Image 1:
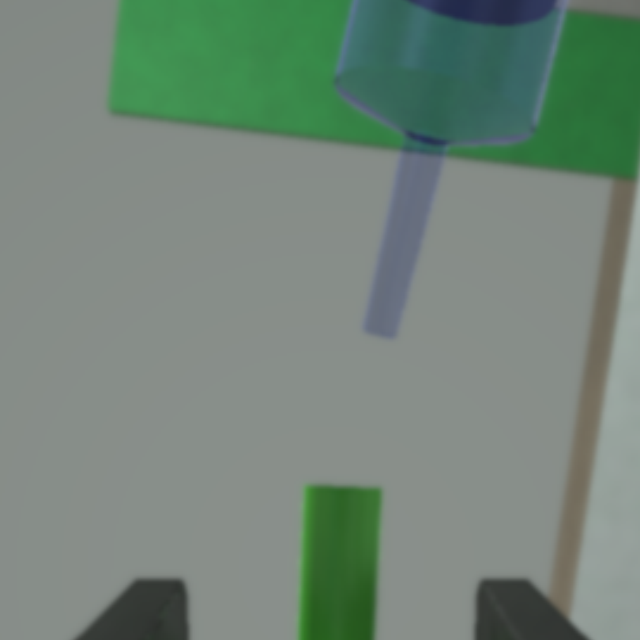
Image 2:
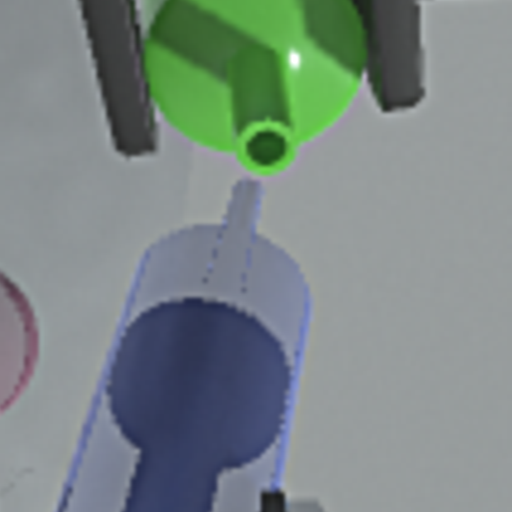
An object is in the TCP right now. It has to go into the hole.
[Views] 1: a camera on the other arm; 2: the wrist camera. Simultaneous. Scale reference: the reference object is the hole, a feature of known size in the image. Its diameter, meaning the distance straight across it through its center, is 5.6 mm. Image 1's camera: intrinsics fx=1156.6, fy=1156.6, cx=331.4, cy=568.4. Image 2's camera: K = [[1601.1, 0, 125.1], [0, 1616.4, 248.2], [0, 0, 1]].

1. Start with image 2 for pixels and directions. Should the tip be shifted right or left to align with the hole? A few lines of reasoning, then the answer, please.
Tip at x=248, y=190, hole at x=266, y=148
Gap along the axis ≈ 15.7 mm
Pushed straight in, it lands at x=241, y=125
Its miss has a component of 22.4 px left
Scale that way ≈ 7.49 px/mm
Offset = 22.4 / 7.49 = 3.0 mm
Final answer: right

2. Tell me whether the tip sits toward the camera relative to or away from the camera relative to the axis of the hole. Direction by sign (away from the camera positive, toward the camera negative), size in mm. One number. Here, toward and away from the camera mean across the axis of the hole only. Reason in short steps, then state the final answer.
Image 2: tip at x=248, y=190, hole at x=266, y=148
Image 1: tip at x=378, y=334, hole at x=343, y=486
Let g be the gap along the axis, d the offset away from image 2's camera, and s the offset to the right in image 2
s ≈ -3.0 mm
In image 2 it looks 4.9 mm out along the axis: 0.53 g + 0.85 d + 0.01 s = 4.9
In image 1 it looks 15.7 mm out along the axis: 1.0 g - 0.01 d = 15.7
Solving: g = 15.7 mm, d = -4.0 mm
Final answer: -4.0
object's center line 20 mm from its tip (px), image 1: x=426, y=139
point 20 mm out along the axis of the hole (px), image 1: x=351, y=297
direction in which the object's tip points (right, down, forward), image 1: [-0.24, 0.97, 0.10]
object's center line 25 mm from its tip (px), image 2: x=218, y=310
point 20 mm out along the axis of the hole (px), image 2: x=278, y=233
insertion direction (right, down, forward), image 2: [0.00, -0.58, 0.82]
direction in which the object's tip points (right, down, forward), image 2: [0.20, -0.56, 0.80]
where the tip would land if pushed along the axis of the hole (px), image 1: x=371, y=487
